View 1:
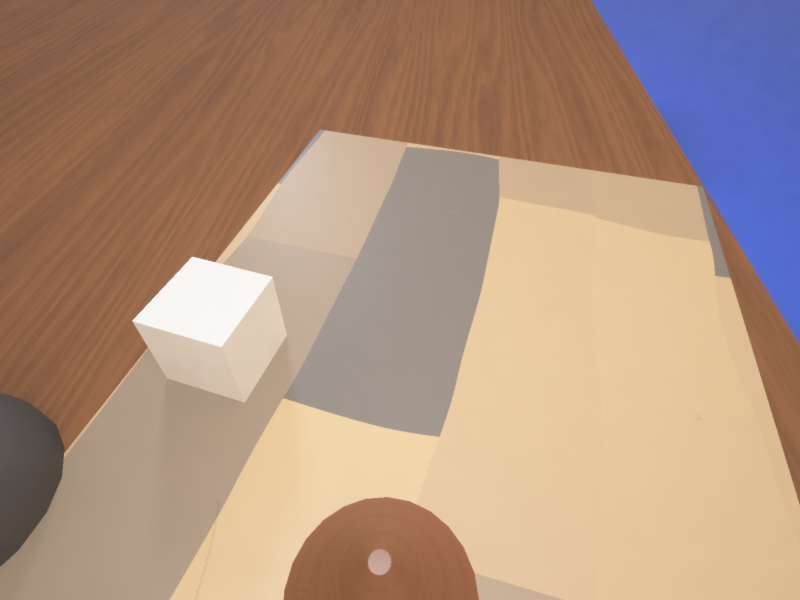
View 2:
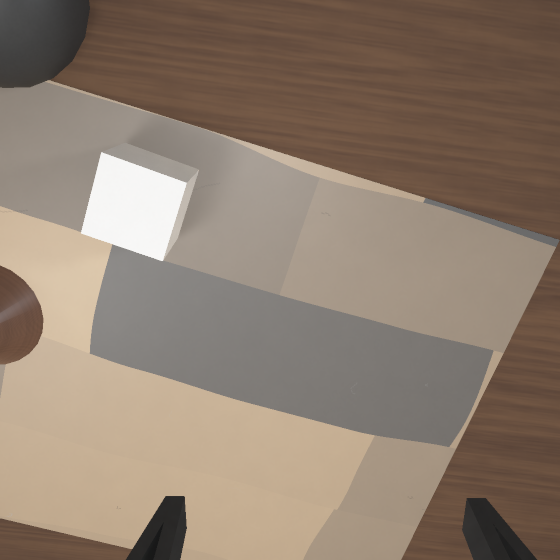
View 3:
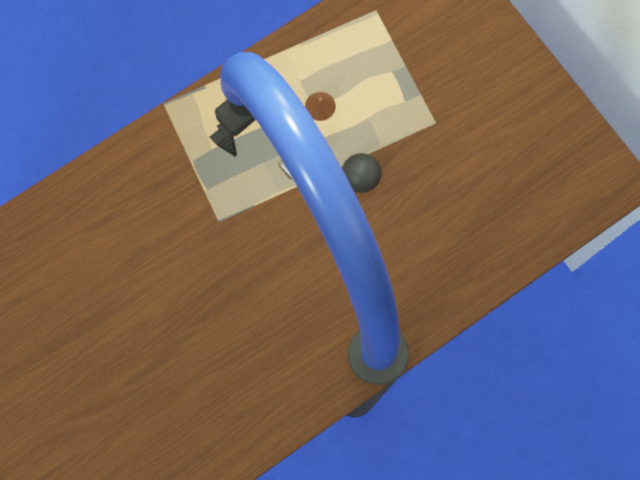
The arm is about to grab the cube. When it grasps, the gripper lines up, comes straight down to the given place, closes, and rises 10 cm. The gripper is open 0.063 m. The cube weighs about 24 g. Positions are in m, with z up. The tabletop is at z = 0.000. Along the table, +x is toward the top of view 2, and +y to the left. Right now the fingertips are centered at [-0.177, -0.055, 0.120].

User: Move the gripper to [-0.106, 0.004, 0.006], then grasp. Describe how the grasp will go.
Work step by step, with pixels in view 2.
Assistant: Open fingertips: [66, 139] and [234, 140]
Their height above the table: 0.006 m
Way in: clear.
The fingers overlap it by 0.024 m from their tips.
They meet a corner or a slope.
That's too steep for friction to hold.
Answer: It slips out as the fingers close.
